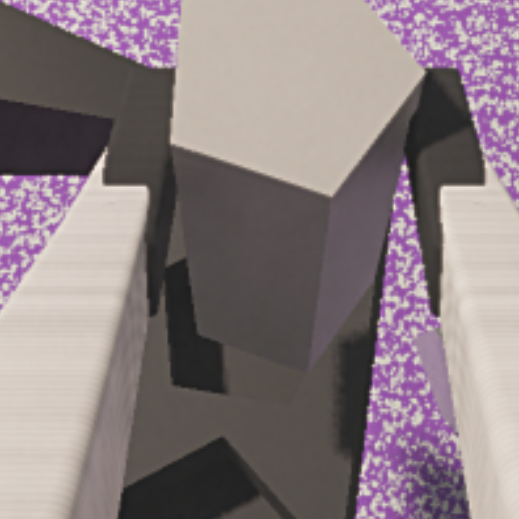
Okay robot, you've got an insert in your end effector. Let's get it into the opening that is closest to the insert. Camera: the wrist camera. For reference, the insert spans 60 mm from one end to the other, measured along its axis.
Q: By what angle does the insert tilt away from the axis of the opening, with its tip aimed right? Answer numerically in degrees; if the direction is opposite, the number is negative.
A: -2
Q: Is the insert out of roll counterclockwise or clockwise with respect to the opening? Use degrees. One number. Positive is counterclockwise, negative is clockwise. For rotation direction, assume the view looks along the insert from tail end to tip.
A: -9
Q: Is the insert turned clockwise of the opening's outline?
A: Yes.
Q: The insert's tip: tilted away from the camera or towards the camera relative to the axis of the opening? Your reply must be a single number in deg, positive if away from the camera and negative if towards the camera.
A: 2
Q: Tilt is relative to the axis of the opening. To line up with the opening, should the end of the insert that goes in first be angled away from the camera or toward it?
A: toward
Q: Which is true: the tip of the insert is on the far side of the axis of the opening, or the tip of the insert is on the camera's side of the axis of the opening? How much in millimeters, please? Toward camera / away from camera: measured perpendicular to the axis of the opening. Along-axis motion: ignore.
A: camera's side, 4.2 mm
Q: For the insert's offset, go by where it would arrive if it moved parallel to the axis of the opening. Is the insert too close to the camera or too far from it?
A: Too close
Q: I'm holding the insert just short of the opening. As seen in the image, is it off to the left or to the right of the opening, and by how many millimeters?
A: To the right, 5.0 mm
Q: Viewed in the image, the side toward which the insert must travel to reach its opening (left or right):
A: Left
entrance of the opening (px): (246, 313)
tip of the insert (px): (278, 277)
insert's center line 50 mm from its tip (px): (285, 116)
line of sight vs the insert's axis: 18 deg
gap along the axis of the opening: 25.5 mm
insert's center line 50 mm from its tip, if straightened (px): (270, 102)
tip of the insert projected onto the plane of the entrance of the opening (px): (281, 337)
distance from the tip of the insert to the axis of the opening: 6.6 mm
